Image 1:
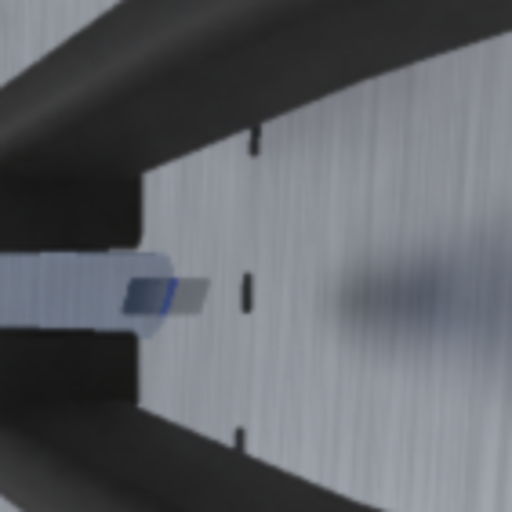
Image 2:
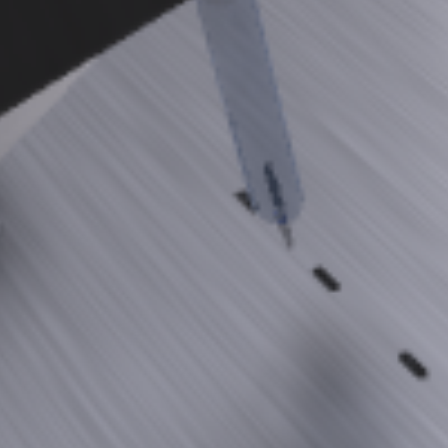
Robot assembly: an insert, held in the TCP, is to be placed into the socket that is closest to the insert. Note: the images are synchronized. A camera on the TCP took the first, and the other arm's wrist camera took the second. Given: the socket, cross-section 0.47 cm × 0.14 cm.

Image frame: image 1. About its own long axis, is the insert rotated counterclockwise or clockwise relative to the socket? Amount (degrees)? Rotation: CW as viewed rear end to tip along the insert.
Unclear from this view: probably between 31° clockwise and 3° clockwise. I'd look again from closer, or from another side.
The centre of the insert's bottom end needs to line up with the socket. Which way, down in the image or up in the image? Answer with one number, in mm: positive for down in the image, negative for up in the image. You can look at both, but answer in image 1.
-0.4
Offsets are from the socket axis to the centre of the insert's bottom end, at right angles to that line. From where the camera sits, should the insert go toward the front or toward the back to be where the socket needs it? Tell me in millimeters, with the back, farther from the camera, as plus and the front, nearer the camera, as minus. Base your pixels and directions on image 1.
+3.2 mm
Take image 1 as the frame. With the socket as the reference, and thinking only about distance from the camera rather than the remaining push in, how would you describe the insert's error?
Closer to the camera than the target
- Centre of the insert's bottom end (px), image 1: [202, 296]
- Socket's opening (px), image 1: [247, 293]
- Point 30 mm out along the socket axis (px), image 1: [24, 292]
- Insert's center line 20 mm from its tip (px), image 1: [49, 295]
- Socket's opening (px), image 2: [325, 279]
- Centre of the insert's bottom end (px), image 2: [287, 237]
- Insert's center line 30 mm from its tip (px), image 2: [234, 33]
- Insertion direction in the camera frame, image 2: [0.09, 0.70, 0.70]
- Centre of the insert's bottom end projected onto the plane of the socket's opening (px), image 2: [302, 292]
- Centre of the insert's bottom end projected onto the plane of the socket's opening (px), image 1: [271, 296]
